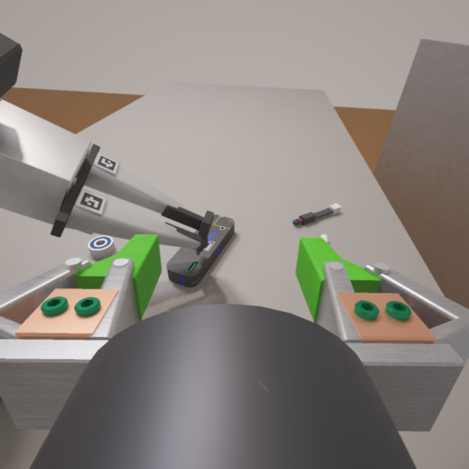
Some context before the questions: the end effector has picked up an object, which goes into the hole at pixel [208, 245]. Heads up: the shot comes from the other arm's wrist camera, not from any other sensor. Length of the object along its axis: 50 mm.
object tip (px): [199, 249]
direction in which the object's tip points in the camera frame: [-0.25, 0.57, 0.78]
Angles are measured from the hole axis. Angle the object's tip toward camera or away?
toward
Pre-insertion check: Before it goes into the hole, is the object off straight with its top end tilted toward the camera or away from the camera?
Its top end is tilted 17° toward the camera.
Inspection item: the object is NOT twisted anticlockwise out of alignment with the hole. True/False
False
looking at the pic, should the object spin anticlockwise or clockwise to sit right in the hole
clockwise
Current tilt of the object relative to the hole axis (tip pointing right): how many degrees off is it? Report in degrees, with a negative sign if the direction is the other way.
-11
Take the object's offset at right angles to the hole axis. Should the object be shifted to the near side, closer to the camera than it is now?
No
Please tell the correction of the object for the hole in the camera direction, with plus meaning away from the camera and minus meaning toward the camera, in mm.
+17.1 mm
